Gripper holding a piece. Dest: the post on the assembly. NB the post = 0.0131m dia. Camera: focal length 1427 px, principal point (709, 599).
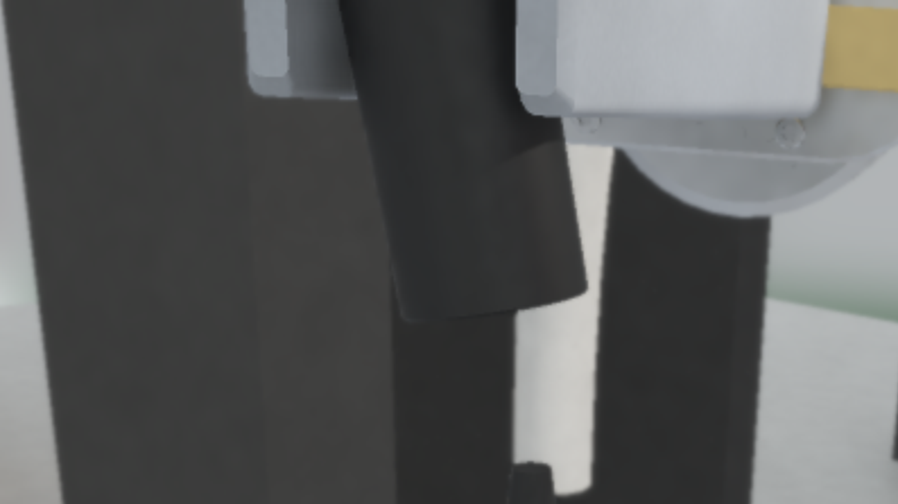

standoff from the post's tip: 16 mm
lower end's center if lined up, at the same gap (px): (533, 305)
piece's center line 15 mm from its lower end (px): (466, 137)
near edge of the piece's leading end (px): (493, 315)
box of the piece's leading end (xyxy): [402, 288, 588, 322]
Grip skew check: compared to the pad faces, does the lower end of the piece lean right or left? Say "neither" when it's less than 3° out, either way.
right
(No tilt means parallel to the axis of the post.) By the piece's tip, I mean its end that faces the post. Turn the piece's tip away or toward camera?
away
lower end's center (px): (496, 305)
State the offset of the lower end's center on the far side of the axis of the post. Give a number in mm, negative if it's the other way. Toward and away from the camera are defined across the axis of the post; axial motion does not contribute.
-1
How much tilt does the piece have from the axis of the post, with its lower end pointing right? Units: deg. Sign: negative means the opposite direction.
10
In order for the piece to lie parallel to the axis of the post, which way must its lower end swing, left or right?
left
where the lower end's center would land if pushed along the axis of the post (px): (496, 468)
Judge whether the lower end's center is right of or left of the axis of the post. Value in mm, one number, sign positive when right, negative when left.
-3
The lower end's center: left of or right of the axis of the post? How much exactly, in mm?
3 mm left
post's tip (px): (531, 467)
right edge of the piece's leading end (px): (589, 291)
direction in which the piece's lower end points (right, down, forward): [0.13, 0.94, 0.32]
